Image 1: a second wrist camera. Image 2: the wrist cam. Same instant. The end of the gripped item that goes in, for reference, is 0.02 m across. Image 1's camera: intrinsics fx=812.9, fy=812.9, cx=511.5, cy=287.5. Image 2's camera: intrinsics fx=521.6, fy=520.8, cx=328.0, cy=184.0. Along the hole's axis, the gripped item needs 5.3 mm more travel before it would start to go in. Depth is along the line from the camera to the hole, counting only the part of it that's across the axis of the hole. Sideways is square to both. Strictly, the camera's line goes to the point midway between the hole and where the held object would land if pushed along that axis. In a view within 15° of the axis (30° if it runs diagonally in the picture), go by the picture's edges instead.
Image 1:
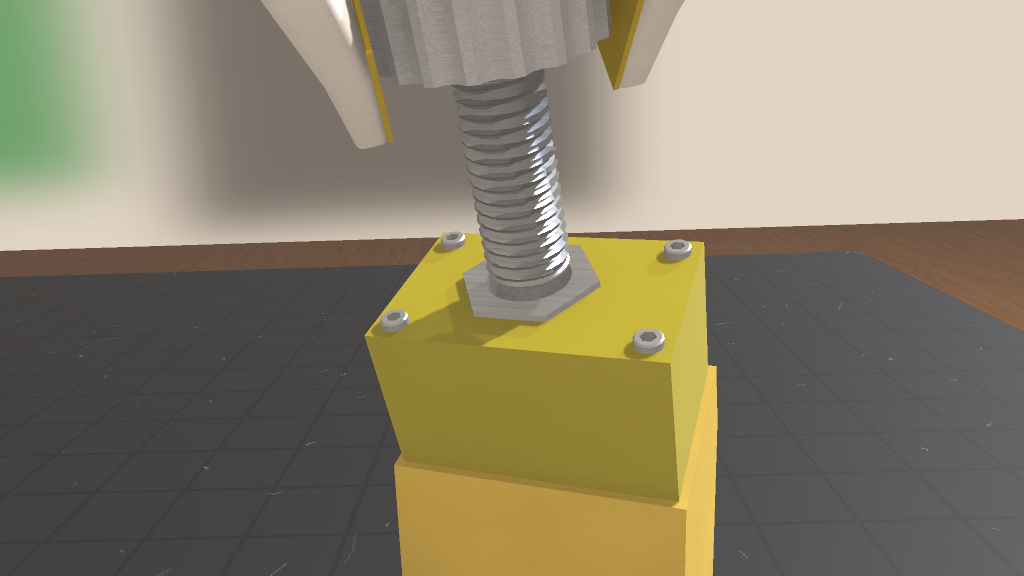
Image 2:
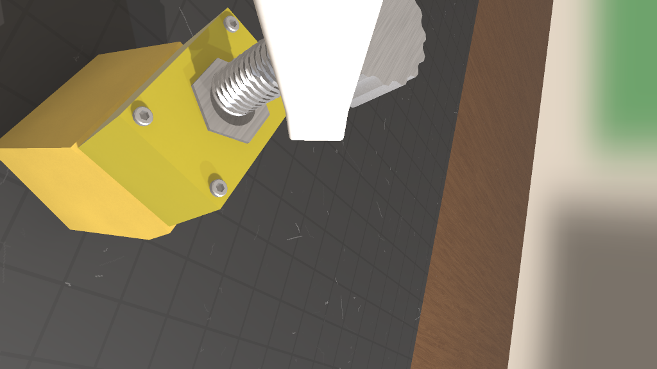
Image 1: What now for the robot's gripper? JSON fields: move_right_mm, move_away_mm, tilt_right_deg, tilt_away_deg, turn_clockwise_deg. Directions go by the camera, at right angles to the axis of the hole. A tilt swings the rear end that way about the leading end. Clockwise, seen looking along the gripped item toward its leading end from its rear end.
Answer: {"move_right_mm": -0.5, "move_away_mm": 3.8, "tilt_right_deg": 0, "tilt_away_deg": 0, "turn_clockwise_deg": 0}
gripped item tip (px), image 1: [529, 266]
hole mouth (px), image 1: [529, 276]
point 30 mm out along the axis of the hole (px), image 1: [509, 163]
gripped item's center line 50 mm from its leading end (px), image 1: [493, 56]
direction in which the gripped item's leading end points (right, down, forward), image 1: [0.15, 0.83, 0.54]
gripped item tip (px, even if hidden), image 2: [232, 92]
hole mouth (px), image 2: [233, 100]
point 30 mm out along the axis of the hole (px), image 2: [280, 72]
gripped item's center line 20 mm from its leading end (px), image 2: [263, 73]
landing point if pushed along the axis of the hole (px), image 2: [225, 97]
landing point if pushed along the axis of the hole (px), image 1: [532, 284]

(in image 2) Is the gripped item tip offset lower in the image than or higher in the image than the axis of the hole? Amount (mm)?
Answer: higher, 2.7 mm

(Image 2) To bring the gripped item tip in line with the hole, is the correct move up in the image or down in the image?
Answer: down
